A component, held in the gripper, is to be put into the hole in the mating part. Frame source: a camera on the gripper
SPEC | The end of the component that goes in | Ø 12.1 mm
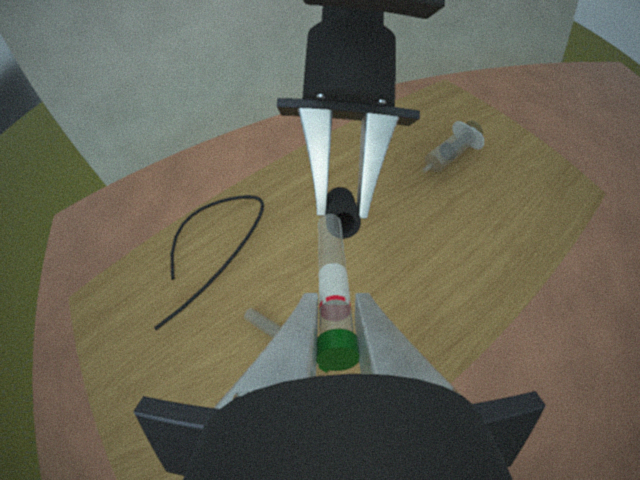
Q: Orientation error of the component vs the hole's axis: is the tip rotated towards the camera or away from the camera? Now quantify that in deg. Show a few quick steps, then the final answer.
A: If it were straight, the component would be seen about 22° from end-on
It's seen about 31° from end-on
Its tail end leans 31 - 22 = 9° away from the camera, so its tip points towards the camera
So: 9° towards
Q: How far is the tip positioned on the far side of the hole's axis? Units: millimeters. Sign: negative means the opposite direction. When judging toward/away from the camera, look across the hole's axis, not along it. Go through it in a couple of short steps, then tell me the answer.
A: Tip at (329, 222), hole at (343, 222)
Gap along the axis ≈ 5.8 mm
Pushed straight in, it lands at (329, 218)
Its miss has a component of 5.6 px towards the camera
Scale that way ≈ 1.67 px/mm
Offset = 5.6 / 1.67 = 3.4 mm
So: -3.4
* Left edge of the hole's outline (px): (332, 224)
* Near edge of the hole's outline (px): (342, 212)
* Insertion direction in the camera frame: [0.01, -0.42, 0.91]
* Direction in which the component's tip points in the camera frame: [-0.01, -0.56, 0.83]
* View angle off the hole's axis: 22°
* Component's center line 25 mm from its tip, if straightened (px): (330, 242)
